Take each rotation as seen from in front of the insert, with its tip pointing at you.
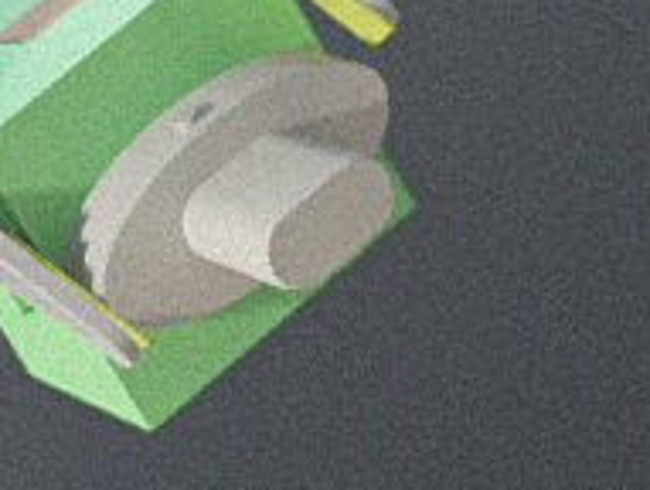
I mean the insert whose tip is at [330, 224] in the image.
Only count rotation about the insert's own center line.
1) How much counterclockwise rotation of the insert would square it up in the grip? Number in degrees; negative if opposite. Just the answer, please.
14
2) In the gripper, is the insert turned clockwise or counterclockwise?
Clockwise
